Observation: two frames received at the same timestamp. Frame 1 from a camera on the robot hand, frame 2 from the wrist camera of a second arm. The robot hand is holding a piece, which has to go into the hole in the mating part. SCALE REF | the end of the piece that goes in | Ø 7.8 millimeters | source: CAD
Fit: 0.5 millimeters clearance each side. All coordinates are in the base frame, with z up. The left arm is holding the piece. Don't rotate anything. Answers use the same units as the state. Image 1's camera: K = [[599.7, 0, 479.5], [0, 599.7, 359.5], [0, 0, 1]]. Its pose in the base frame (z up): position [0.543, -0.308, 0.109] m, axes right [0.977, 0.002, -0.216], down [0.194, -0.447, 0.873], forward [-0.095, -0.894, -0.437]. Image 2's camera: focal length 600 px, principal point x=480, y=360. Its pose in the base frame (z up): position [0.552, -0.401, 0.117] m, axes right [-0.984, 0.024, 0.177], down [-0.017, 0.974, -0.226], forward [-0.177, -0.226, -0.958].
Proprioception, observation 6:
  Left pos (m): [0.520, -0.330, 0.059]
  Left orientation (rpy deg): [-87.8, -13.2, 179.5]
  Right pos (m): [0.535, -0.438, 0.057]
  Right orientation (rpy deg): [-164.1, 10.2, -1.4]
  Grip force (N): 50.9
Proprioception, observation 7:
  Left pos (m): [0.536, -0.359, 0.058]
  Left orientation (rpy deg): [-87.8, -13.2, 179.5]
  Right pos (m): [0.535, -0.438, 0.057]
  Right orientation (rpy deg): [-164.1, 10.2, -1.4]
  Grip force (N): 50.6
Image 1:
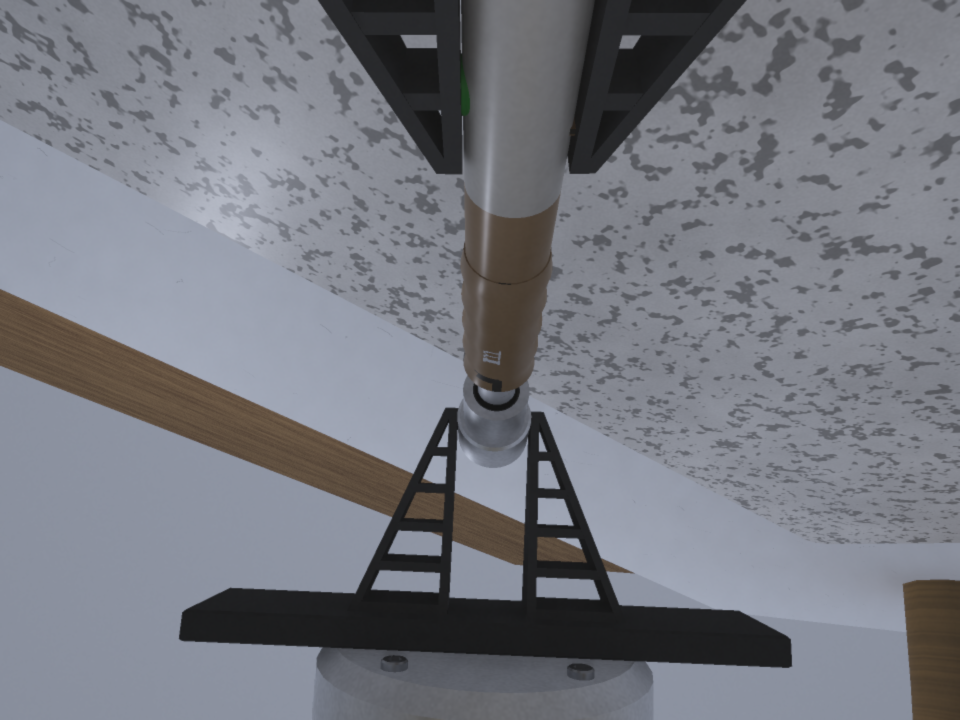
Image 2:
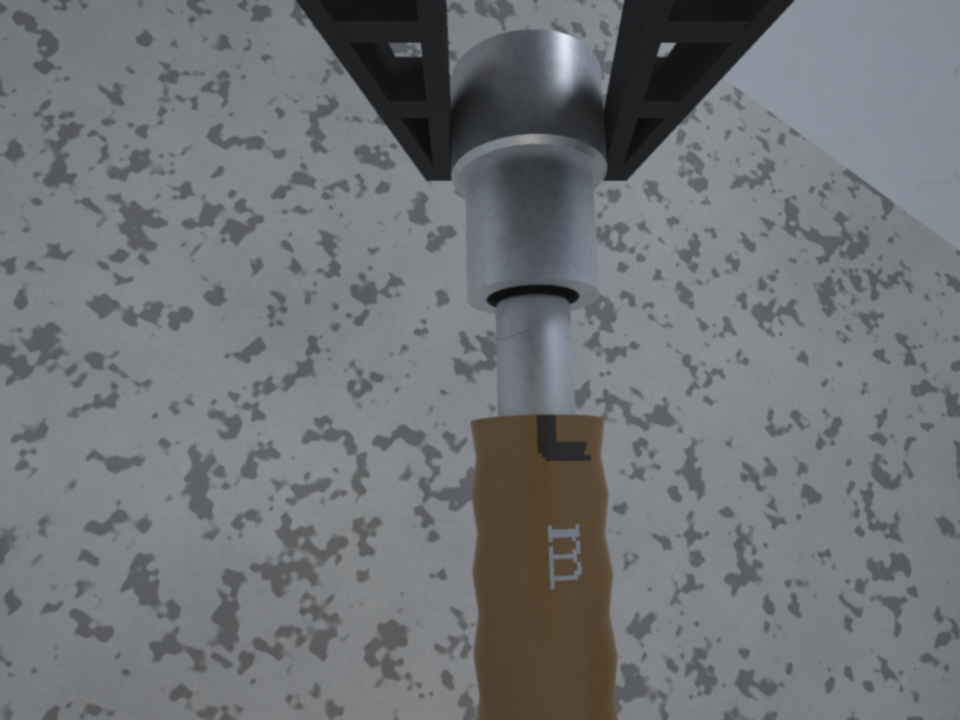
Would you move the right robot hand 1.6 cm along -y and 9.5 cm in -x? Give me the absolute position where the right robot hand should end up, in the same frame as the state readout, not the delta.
[0.440, -0.454, 0.057]
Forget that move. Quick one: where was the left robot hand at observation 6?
[0.520, -0.330, 0.059]
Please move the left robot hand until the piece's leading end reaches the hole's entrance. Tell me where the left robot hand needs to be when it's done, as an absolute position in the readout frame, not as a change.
[0.536, -0.360, 0.058]
